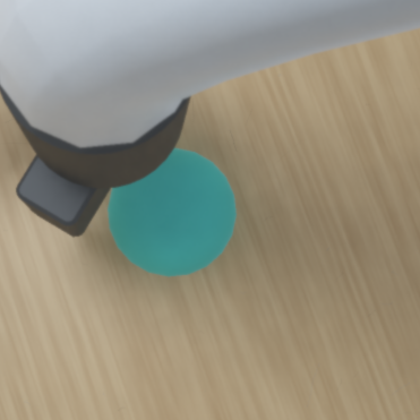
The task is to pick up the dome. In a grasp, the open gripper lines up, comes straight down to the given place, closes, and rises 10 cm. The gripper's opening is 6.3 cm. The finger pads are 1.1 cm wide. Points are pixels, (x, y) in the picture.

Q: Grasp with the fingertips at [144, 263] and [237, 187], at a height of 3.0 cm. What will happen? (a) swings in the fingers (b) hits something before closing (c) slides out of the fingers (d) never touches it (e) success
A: c
